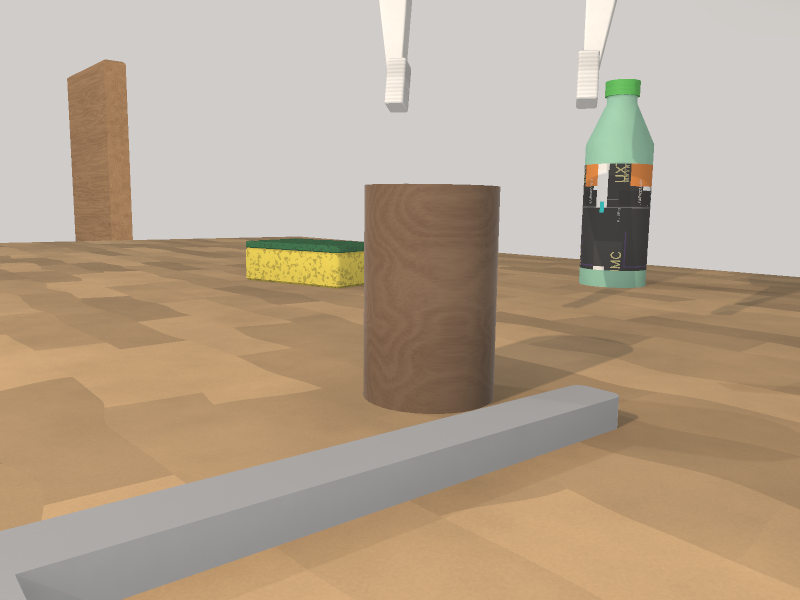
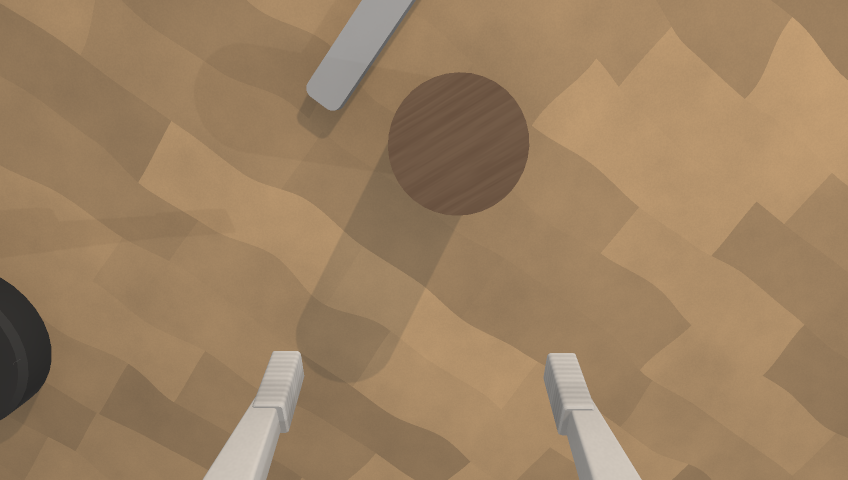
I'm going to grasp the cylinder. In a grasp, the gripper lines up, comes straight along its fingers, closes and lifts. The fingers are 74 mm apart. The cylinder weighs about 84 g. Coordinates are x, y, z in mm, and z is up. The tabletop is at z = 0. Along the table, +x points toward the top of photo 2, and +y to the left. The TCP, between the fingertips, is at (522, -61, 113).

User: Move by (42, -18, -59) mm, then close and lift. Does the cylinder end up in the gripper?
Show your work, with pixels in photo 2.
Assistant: Open fingertips: (376, 192) and (563, 194)
Their height above the table: 54 mm
Way in: clear.
The fingers overlap it by 23 mm from their tips.
They meet a corner or a slope.
That's too steep for friction to hold.
Answer: No
